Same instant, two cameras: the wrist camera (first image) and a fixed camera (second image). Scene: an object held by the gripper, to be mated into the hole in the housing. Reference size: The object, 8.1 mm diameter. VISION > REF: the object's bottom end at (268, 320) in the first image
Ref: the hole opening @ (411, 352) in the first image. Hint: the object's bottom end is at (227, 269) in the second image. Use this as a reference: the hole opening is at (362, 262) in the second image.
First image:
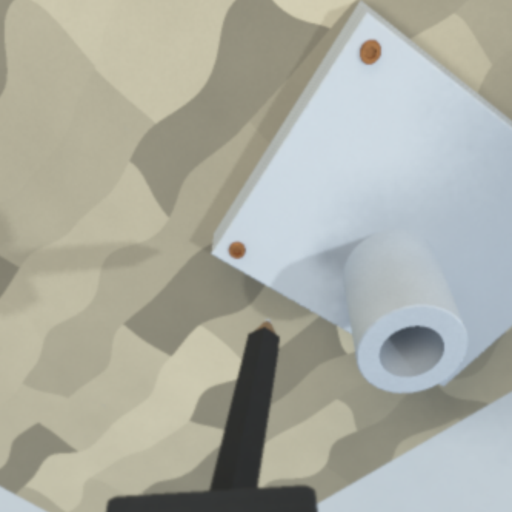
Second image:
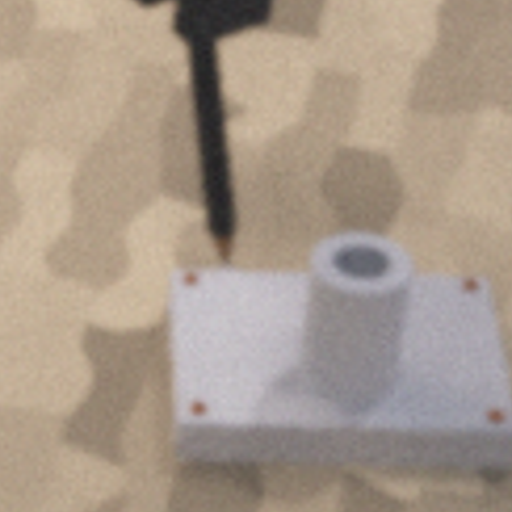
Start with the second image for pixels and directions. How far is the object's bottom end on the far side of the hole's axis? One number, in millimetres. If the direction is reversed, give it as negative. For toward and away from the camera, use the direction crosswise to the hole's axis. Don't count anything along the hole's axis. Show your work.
The second image: leading end at (227, 269), hole at (362, 262)
The first image: leading end at (268, 320), hole at (411, 352)
Let g be the gap along the axis, d the offset away from the second image's camera, and s the offset to the right in the second image
s ≈ -35.3 mm
In the second image it looks -6.2 mm out along the axis: 0.81 g + 0.59 d + 0.02 s = -6.2
In the first image it looks -29.2 mm across the axis (right is positive): 0.88 d + 0.47 s = -29.2
Solving: g = 3.7 mm, d = -14.3 mm
Final answer: -14.3
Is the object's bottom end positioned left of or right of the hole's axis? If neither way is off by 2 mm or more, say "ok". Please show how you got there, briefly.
Leading end at (227, 269), hole at (362, 262)
Gap along the axis ≈ 3.6 mm
Pushed straight in, it lands at (226, 280)
Its miss has a component of 133.3 px left
Scale that way ≈ 3.78 px/mm
Offset = 133.3 / 3.78 = 35.3 mm
Final answer: left
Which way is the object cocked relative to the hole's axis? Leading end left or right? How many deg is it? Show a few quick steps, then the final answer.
Leading end at (227, 269)
50 mm back along its center line: (208, 105)
If it were straight, that would be at (241, 112)
The difference has a component of 33.6 px left
At about 3.96 px/mm, that's 33.6 / 3.96 = 8.5 mm
Its back end leans asin(8.5 / 50) = 10° that way, so its leading end points right
Final answer: right, 10°
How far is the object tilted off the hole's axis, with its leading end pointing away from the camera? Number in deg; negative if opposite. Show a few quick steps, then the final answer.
If it were straight, the object would be seen about 53° from end-on
It's seen about 57° from end-on
Its back end leans 57 - 53 = 4° away from the camera, so its leading end points towards the camera
Final answer: -4
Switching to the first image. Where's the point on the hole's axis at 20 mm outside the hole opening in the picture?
(426, 405)
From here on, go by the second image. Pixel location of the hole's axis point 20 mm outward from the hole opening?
(370, 201)
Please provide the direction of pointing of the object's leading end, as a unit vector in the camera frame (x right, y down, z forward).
[0.18, 0.80, 0.57]
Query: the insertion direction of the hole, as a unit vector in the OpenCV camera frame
[0.03, 0.76, 0.65]
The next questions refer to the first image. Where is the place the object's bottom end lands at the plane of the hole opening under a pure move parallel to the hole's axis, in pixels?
(267, 311)
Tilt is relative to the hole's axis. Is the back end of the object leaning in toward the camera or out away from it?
toward
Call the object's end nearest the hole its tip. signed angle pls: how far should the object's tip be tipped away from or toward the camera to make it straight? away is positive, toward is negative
-10°
